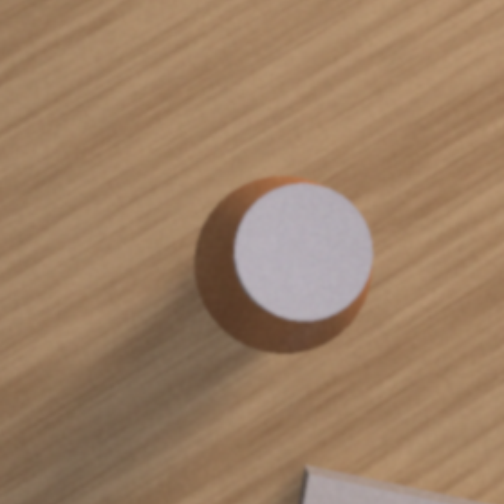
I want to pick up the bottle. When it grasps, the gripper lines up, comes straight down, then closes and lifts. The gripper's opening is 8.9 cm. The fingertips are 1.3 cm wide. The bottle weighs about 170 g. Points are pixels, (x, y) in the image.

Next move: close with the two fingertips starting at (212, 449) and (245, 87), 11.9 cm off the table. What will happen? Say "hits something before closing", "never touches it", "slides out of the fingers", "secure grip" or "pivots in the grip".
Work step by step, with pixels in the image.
Way in: clear.
The fingers overlap it by 2.2 cm from their tips.
They meet a corner or a slope.
That's too steep for friction to hold.
Answer: slides out of the fingers
